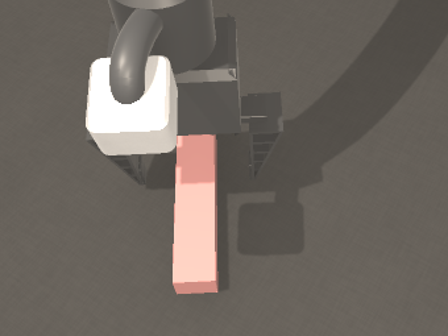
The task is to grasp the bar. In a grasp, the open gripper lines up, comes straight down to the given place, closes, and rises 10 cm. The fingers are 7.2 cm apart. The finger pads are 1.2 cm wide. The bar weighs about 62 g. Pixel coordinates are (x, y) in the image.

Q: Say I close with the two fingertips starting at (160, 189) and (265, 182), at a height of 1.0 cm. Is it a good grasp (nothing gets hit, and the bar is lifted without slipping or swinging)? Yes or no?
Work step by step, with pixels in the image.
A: Way in: clear.
The fingers overlap it by 1.0 cm from their tips.
Width at the pads: 2.6 cm
Once gripped, the pads press on it head-on.
Weight: about 62 g
Center of mass: (196, 194), 0.6 cm horizontally from the middle of where it's gripped
The pads can hold that.
Answer: Yes
